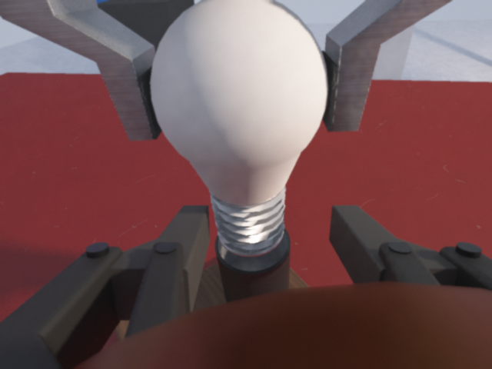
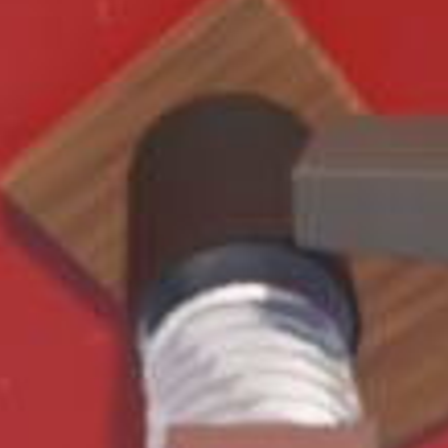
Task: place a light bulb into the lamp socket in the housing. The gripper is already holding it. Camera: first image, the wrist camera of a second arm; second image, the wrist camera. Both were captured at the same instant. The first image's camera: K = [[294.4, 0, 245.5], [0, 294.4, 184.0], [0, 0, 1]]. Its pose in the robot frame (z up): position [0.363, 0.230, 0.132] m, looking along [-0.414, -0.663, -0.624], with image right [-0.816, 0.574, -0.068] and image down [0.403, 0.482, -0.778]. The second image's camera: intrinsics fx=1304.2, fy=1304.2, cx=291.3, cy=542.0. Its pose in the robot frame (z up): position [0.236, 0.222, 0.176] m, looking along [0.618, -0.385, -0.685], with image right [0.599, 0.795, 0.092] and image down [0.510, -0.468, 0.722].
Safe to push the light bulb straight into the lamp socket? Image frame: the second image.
Yes. It's lined up and straight, so push it straight in.
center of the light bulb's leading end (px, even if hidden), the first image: (250, 231)
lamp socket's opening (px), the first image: (252, 241)
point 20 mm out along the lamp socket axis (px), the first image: (249, 204)
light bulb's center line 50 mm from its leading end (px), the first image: (241, 109)
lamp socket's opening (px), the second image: (246, 335)
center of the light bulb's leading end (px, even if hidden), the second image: (247, 364)
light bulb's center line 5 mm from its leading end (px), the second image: (249, 389)
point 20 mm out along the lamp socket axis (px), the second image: (257, 439)
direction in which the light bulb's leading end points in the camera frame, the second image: [-0.09, -0.72, 0.69]
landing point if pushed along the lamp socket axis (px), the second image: (244, 337)
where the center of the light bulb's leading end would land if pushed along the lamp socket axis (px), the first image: (251, 241)

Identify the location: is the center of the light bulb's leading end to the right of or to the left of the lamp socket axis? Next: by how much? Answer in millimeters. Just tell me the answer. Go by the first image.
left, 0.3 mm
